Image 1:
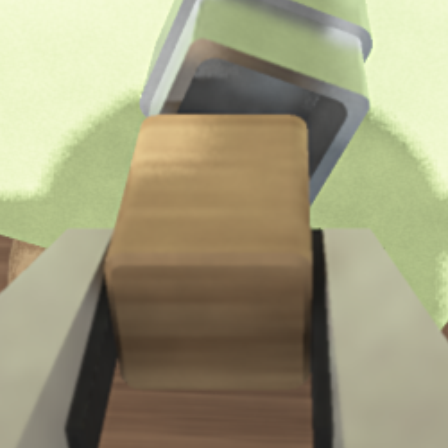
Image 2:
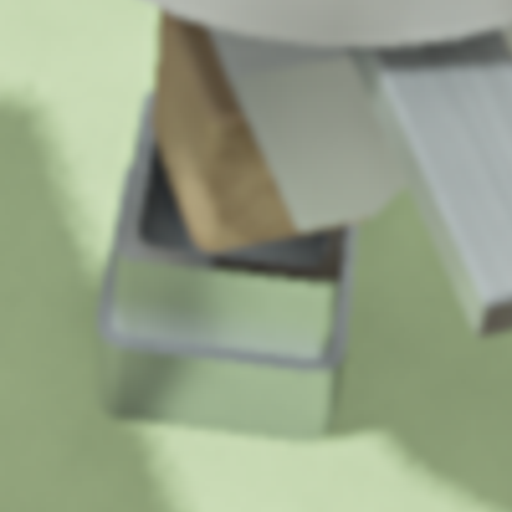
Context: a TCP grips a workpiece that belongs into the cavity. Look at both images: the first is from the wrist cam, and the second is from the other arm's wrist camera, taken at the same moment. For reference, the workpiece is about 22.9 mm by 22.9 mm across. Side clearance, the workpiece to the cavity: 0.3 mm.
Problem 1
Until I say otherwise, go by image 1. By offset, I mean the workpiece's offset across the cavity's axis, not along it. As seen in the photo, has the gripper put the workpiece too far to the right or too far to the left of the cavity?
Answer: It has put it too far to the left.
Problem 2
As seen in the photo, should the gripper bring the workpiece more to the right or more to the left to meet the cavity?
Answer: It should bring it more to the right.
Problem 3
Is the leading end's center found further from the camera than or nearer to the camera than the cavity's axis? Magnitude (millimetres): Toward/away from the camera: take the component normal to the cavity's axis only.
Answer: Further, 1.6 mm
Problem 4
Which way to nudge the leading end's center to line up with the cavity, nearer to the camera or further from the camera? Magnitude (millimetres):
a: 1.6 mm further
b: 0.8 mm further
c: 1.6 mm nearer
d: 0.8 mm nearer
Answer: c
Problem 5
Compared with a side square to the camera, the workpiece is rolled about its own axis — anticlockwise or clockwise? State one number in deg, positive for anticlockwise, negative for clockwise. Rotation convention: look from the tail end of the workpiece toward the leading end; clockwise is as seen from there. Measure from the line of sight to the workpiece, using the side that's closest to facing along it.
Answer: 6.3
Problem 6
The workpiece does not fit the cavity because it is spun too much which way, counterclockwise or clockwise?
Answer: counterclockwise
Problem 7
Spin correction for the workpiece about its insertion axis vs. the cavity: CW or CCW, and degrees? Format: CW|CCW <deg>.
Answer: CW 23.5
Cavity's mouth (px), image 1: [249, 138]
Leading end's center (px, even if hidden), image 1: [226, 174]
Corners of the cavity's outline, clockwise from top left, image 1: [204, 52], [353, 106], [289, 214], [150, 169]
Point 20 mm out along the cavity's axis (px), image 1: [242, 244]
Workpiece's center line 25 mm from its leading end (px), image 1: [211, 329]
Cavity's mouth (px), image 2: [239, 184]
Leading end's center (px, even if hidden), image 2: [260, 169]
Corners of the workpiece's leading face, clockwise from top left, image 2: [155, 121], [314, 91], [369, 218], [203, 252]
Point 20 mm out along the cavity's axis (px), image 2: [251, 79]
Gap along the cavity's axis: 6.2 mm
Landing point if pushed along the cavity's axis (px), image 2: [257, 200]
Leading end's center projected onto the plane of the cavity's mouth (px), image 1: [229, 145]
